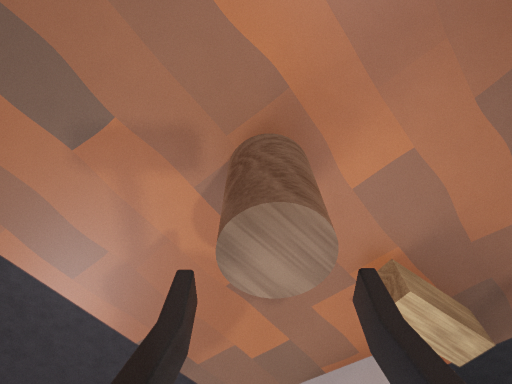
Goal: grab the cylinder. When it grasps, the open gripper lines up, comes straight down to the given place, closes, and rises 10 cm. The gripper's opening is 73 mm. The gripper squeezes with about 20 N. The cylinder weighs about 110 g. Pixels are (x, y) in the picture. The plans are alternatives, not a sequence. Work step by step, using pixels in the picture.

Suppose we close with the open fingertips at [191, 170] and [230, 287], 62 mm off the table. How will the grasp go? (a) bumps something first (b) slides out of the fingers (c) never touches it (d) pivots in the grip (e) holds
Way in: clear.
The fingers overlap it by 21 mm from their tips.
They meet a corner or a slope.
That's too steep for friction to hold.
Answer: b

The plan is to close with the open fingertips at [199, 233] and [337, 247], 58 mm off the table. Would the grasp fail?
Way in: clear.
The fingers overlap it by 25 mm from their tips.
Width at the pads: 53 mm
Once gripped, the pads press on it about 5° from head-on.
Weight: about 110 g
Center of mass: [271, 205], 12 mm horizontally from the middle of where it's gripped
The pads can hold that.
Answer: No

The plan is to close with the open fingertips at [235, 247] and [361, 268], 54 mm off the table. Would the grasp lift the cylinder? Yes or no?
Way in: a finger hits the cylinder at [233, 284].
Answer: No
